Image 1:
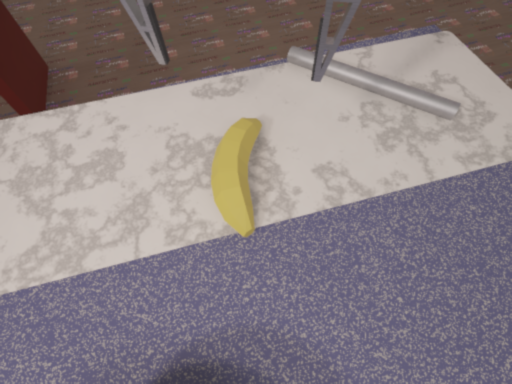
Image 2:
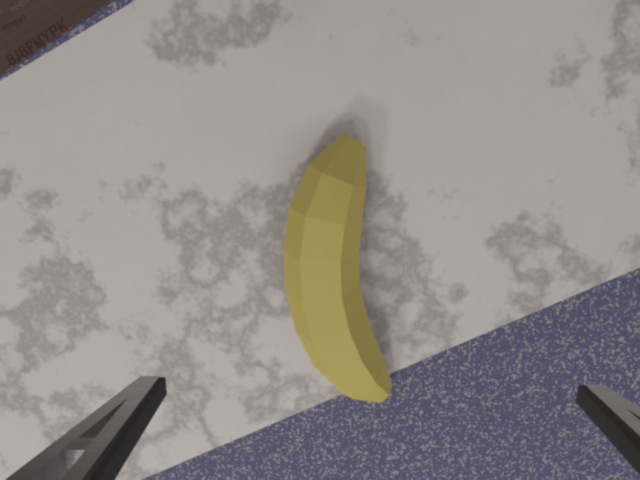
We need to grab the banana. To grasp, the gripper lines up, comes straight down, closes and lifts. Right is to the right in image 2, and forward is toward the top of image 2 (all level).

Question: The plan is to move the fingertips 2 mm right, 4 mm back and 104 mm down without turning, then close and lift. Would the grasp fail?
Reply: No.
